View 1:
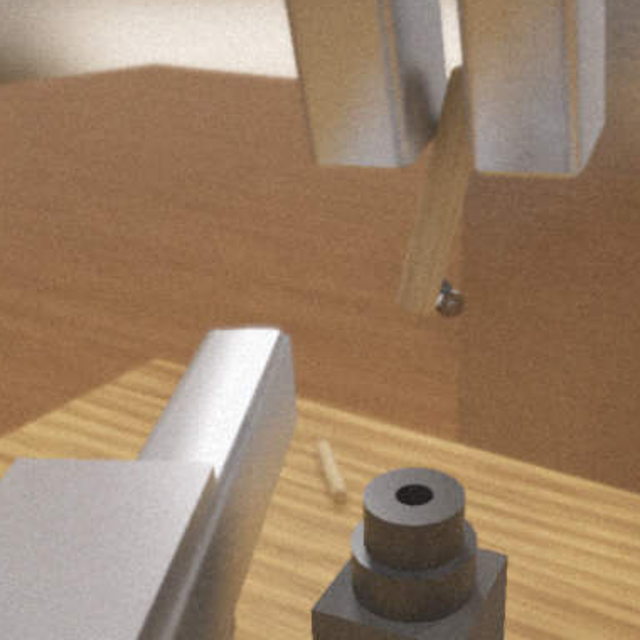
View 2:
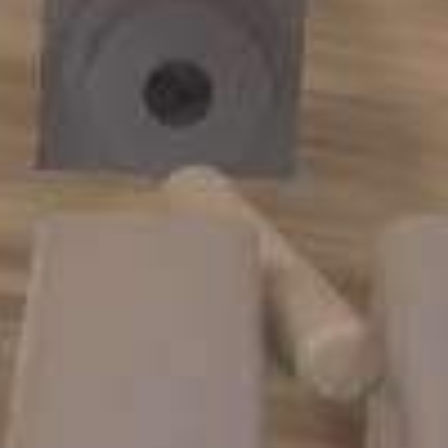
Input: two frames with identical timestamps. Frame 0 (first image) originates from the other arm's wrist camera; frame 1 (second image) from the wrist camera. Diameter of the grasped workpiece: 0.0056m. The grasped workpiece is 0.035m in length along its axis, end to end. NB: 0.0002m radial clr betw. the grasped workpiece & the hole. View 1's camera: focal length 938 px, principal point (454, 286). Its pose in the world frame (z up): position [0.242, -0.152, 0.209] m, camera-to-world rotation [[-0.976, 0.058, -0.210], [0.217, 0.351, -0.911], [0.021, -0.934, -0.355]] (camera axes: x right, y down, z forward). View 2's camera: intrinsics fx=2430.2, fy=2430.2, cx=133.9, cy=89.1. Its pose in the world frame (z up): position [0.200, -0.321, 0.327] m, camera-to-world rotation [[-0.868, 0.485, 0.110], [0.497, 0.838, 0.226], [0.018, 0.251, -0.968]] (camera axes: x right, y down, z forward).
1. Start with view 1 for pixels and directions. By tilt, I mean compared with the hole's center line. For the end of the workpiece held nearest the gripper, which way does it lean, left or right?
right

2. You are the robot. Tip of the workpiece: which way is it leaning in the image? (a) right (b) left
b

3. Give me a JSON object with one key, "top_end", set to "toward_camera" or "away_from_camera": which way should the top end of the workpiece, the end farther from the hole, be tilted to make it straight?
{"top_end": "away_from_camera"}

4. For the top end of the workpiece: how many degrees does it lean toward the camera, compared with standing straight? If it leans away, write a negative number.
+4°
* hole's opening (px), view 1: (414, 494)
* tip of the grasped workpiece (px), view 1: (414, 308)
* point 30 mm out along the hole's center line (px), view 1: (415, 313)
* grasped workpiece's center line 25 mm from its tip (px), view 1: (455, 141)
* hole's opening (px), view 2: (178, 93)
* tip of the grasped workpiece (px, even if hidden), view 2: (192, 199)
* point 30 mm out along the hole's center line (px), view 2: (193, 197)
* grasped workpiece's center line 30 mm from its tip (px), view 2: (320, 341)
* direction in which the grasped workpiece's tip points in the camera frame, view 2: [-0.24, -0.24, 0.94]
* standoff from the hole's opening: 30.7 mm
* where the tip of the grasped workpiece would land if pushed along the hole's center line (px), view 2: (177, 92)
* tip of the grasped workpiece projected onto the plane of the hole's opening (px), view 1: (413, 494)

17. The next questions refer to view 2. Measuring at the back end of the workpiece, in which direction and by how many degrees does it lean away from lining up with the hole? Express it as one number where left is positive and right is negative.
-13°
